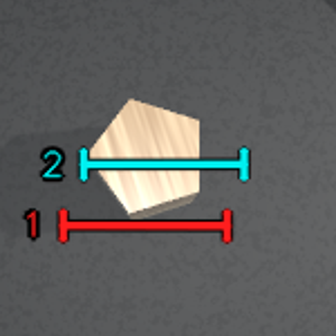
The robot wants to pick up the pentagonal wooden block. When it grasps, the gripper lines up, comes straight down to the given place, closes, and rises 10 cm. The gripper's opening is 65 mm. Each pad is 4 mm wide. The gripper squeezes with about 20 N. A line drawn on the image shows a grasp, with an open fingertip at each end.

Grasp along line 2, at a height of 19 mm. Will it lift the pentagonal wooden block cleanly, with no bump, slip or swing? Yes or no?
Yes
